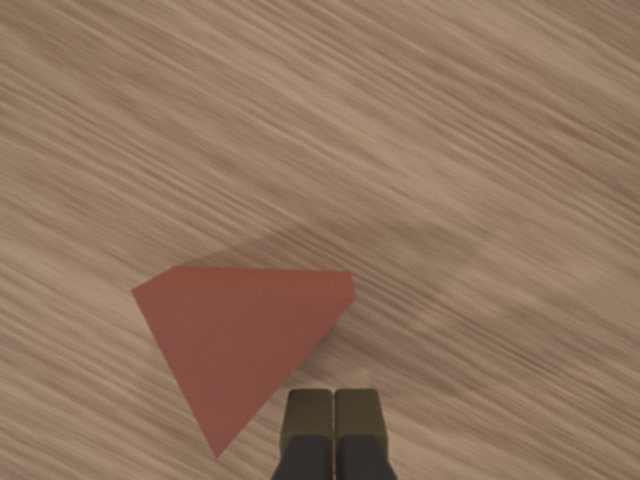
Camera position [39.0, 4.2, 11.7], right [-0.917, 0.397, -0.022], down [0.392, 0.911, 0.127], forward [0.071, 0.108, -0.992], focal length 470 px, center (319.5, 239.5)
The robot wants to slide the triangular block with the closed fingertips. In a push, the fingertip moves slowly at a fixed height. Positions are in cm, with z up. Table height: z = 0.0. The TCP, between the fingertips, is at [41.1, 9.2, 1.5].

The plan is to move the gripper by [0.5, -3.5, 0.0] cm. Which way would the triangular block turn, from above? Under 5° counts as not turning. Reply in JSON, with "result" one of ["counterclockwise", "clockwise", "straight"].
{"result": "counterclockwise"}
